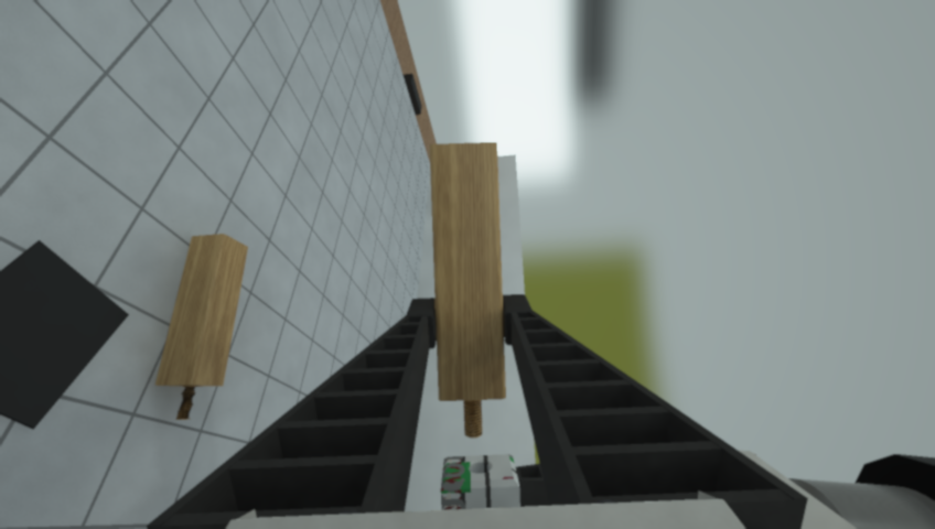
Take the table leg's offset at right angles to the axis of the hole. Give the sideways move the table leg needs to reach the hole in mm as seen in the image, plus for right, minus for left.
+2.0 mm
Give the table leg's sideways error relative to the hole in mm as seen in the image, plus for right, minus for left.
-2.0 mm
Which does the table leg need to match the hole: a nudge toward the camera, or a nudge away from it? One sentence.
It needs a nudge toward the camera.
